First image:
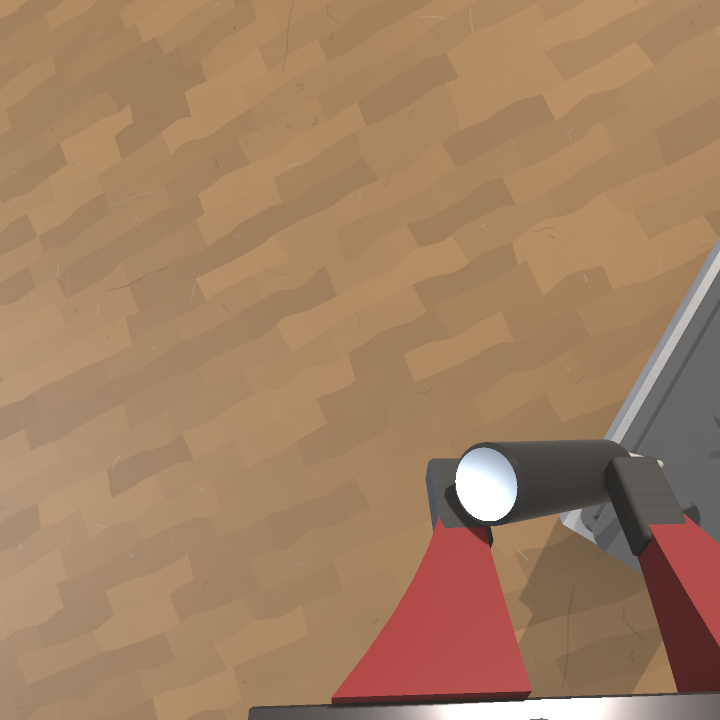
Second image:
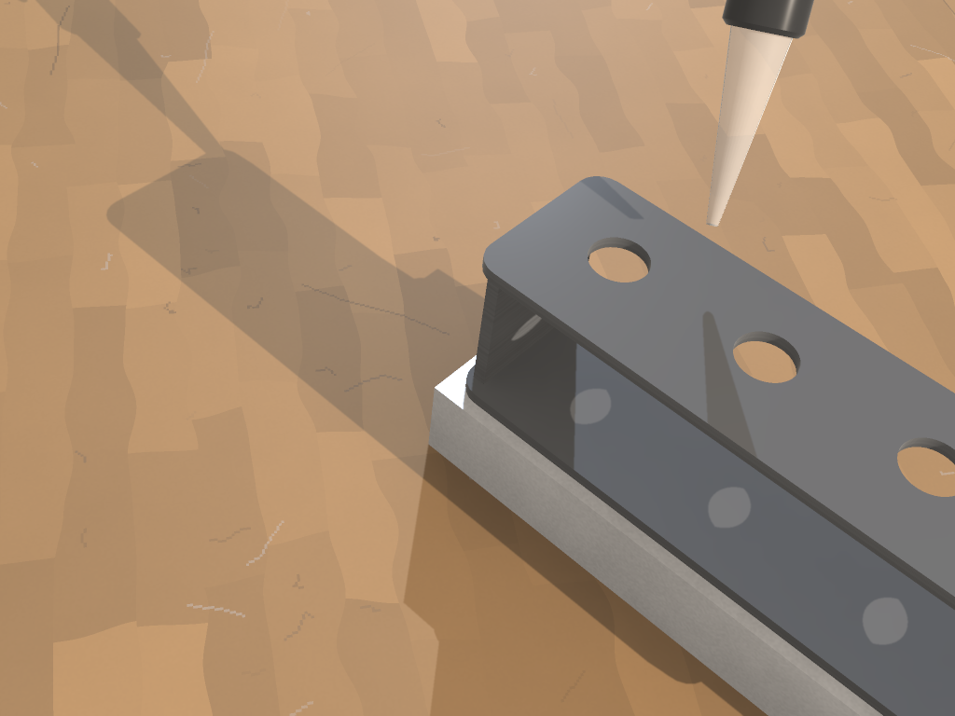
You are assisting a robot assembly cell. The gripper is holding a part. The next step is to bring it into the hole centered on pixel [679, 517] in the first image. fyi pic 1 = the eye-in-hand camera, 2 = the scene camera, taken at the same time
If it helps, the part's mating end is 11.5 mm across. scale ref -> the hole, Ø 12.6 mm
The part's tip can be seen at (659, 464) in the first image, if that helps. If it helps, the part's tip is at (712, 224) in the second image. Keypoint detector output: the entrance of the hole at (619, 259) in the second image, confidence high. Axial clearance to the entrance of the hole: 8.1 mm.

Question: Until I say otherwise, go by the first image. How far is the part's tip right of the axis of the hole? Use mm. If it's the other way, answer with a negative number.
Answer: -6.3
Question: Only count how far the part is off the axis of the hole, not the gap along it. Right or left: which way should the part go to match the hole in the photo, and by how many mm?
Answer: Right, 6.3 mm
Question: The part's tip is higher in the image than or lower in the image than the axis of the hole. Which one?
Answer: higher
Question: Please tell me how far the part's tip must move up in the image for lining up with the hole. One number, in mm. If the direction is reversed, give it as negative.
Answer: -15.8
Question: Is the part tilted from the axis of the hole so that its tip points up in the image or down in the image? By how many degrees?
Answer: 0°
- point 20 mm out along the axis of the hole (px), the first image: (699, 528)
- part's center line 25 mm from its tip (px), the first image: (624, 468)
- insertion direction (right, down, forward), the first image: [0.25, 0.11, 0.96]
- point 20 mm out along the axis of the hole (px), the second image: (639, 180)
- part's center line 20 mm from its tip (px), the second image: (738, 121)
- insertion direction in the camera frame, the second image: [-0.10, 0.65, 0.75]
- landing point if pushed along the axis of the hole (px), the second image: (702, 255)
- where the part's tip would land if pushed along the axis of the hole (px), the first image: (652, 462)
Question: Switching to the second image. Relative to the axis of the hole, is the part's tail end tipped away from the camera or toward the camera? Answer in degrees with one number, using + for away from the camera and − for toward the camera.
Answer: 31
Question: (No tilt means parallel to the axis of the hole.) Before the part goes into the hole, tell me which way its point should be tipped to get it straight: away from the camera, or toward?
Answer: Away
